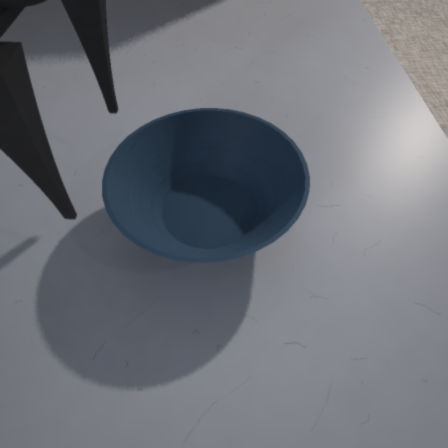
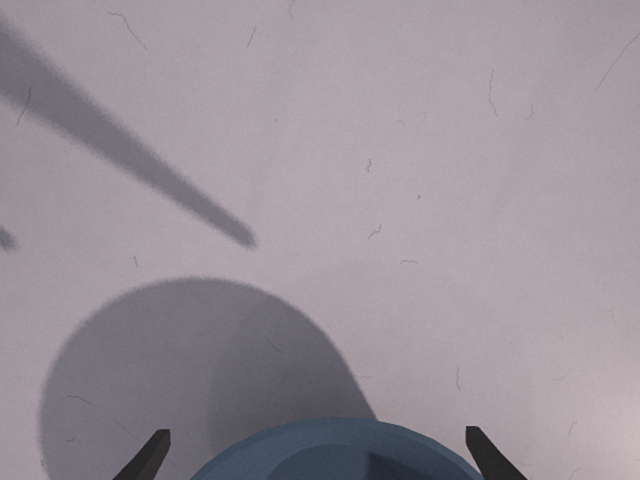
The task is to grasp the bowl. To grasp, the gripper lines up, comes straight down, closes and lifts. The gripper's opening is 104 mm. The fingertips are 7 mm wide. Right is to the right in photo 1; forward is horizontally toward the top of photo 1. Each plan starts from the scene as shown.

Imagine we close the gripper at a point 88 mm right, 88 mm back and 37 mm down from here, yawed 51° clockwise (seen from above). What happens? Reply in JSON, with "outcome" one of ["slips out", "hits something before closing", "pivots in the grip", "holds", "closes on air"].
{"outcome": "hits something before closing"}

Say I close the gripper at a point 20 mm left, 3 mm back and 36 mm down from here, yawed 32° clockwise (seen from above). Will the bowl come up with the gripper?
No.

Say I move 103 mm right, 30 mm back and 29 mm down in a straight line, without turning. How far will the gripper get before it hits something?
About 62 mm

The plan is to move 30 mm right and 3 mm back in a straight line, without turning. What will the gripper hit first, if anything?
Nothing

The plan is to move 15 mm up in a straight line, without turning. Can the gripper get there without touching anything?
Yes.

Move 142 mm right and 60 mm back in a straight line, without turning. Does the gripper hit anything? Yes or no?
No
